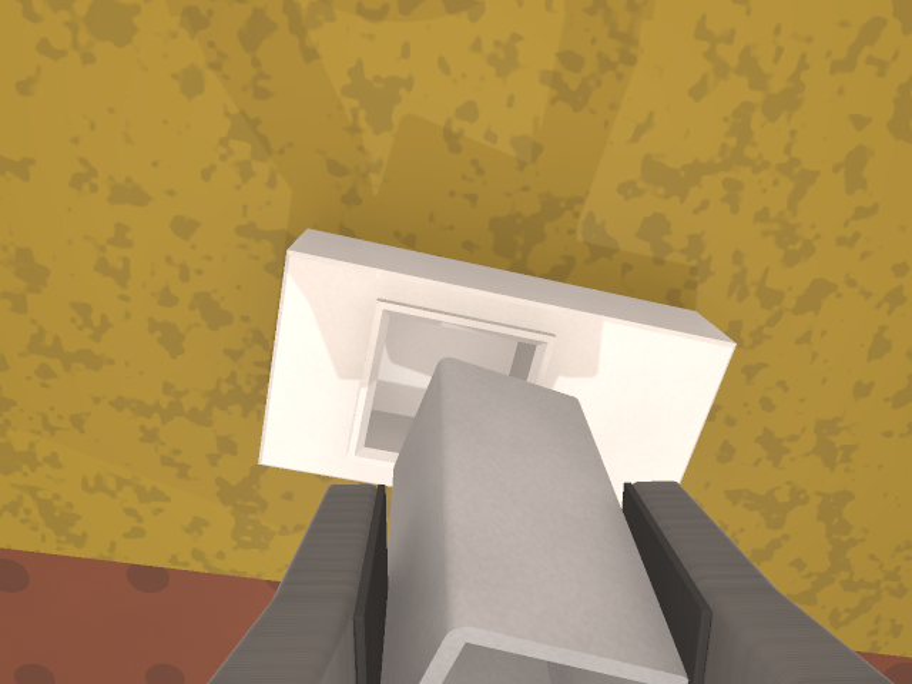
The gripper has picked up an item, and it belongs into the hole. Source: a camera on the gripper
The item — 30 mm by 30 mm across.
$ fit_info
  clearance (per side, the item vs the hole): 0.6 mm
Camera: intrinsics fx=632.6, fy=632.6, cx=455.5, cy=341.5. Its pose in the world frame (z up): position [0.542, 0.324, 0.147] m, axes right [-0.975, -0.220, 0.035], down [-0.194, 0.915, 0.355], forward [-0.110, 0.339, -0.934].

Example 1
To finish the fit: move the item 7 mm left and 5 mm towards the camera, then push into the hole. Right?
Not yet. Tilt the item's tail end 6.4 degrees towards the camera, pivoting on its leading end. Turn it 8.3 degrees counterclockwise, as seen from its tail end. Then make that move, and push it straight in.
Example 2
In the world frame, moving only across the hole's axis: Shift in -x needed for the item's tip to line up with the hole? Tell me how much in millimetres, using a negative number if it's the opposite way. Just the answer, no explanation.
-8
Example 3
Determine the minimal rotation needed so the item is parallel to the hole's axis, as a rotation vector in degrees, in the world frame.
[6, 2, 0]
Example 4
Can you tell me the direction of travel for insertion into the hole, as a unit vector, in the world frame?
[0.00, 0.00, -1.00]
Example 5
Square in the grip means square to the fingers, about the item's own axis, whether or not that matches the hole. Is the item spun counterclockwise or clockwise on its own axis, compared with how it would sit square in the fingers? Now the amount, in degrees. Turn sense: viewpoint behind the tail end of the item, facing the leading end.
Clockwise, 20.6 degrees
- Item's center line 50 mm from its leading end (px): (515, 661)
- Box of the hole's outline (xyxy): [363, 318, 538, 475]
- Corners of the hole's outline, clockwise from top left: (389, 318), (538, 348), (501, 475), (363, 450)
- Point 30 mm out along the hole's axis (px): (452, 479)
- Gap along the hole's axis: 9 mm
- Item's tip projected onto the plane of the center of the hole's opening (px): (481, 417)
